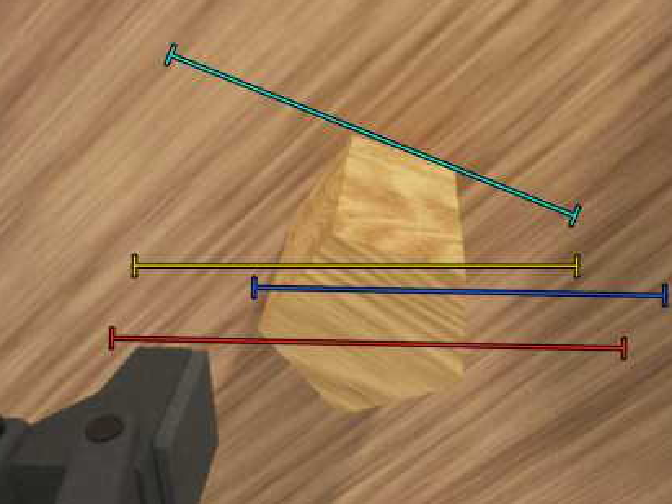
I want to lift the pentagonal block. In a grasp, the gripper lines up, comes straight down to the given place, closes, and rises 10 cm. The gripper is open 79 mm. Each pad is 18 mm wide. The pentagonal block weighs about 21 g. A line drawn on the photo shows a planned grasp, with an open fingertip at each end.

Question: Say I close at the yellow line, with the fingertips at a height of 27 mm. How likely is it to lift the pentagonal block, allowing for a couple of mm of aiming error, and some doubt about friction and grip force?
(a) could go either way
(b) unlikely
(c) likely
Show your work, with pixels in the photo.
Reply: Open fingertips: [134, 266] and [576, 266]
Way in: clear.
The fingers overlap it by 16 mm from their tips.
Width at the pads: 32 mm
Once gripped, the pads press on it head-on.
Weight: about 21 g
Center of mass: [377, 263], 3 mm horizontally from the middle of where it's gripped
The pads can hold that.
Answer: c
